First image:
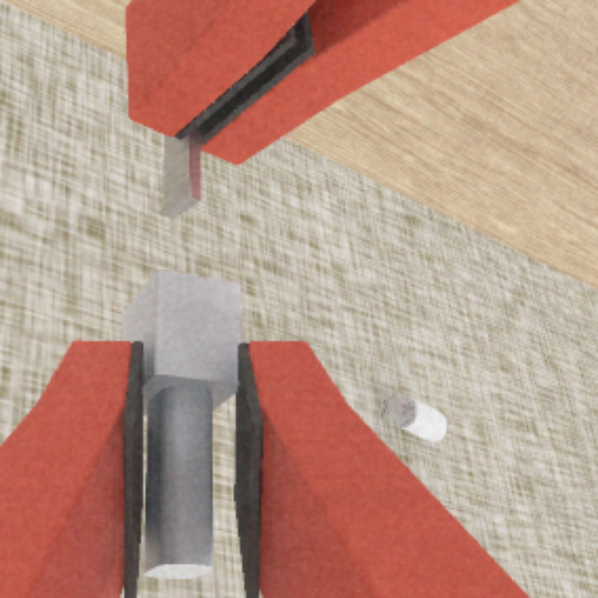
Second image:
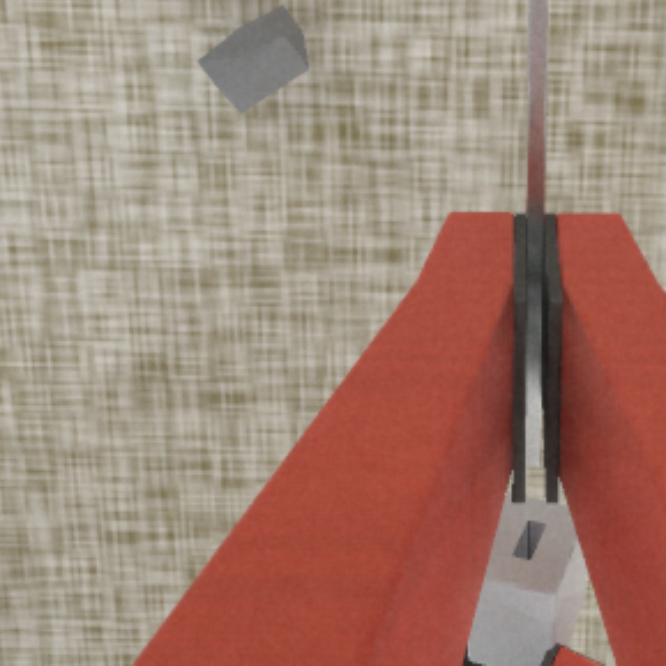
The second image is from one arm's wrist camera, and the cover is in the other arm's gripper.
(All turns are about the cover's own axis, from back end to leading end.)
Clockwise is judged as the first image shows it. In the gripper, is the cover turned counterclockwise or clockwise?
clockwise
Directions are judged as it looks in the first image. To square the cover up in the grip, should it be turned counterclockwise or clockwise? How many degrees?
counterclockwise, 19 degrees
